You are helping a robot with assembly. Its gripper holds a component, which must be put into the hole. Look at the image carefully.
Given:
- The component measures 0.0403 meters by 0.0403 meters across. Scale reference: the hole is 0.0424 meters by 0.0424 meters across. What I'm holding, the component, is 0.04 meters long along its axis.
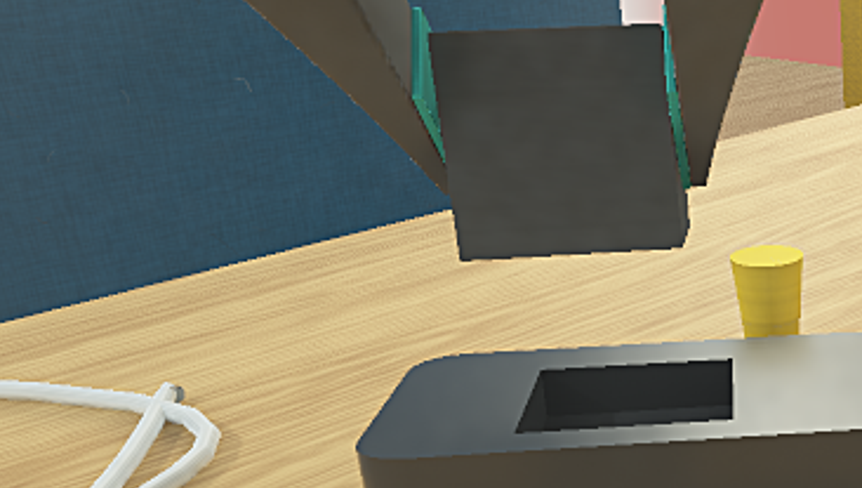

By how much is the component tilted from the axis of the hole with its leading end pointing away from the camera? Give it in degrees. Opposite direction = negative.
-5.9

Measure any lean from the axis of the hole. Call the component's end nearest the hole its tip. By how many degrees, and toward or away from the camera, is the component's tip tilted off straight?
5.9 degrees, toward the camera.

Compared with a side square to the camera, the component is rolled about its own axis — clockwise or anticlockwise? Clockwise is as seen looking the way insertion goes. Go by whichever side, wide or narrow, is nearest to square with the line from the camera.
Clockwise

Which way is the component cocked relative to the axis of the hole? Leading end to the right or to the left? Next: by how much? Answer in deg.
Right, 0.1 deg

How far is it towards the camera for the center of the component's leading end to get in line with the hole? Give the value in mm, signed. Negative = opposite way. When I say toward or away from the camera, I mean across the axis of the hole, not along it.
-3

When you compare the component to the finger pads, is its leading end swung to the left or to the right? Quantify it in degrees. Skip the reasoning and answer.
Right, 1.2 deg
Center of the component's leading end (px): (584, 243)
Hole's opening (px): (631, 393)
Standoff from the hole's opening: 33 mm
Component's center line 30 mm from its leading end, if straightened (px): (565, 86)
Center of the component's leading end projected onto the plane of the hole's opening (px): (603, 400)
